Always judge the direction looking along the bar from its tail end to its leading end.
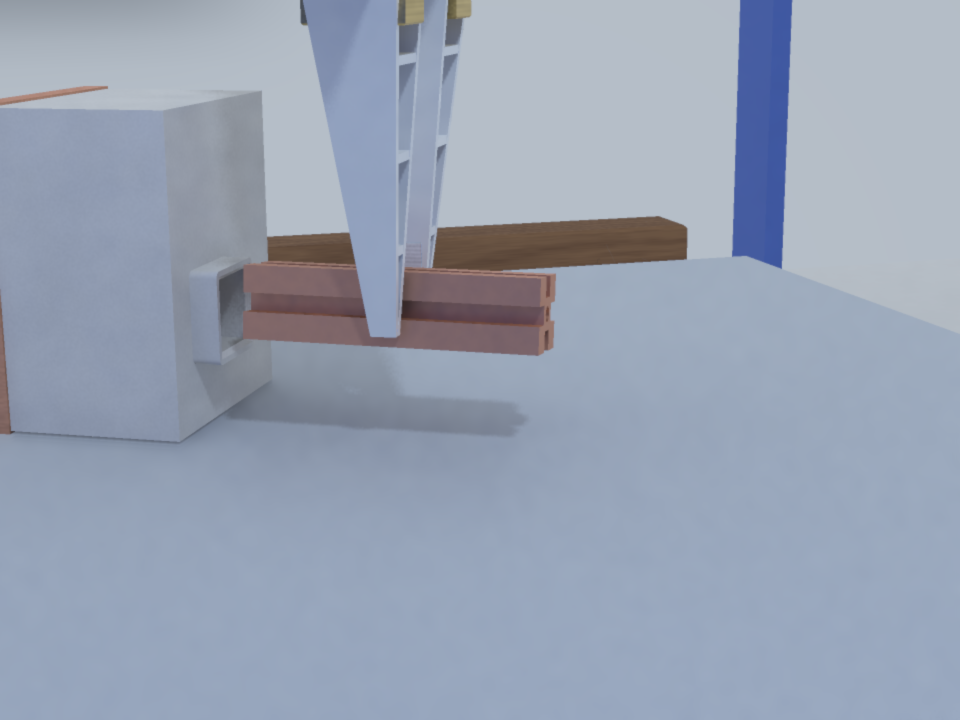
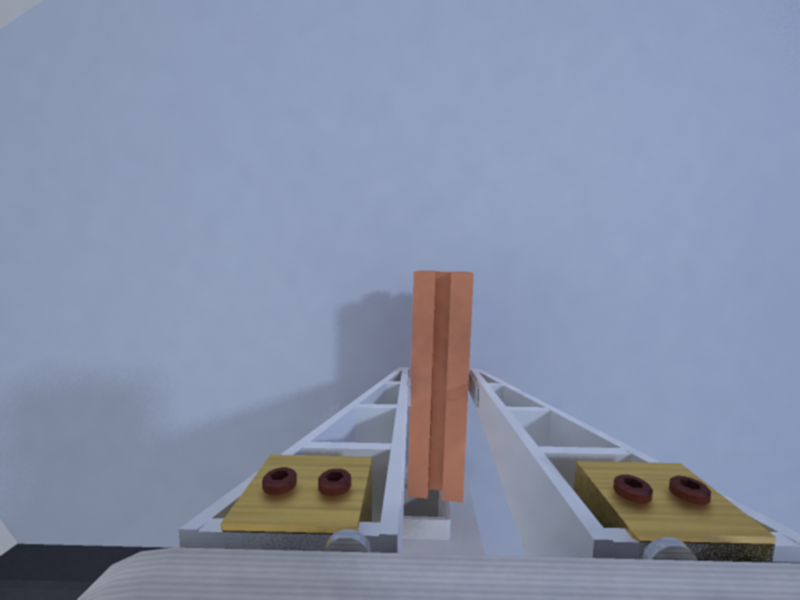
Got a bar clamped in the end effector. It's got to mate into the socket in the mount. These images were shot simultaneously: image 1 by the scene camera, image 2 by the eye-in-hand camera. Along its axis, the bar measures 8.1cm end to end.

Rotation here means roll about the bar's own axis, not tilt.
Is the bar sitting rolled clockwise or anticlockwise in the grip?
Clockwise
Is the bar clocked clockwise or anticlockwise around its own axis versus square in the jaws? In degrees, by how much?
Clockwise, 7°
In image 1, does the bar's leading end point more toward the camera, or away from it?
Away
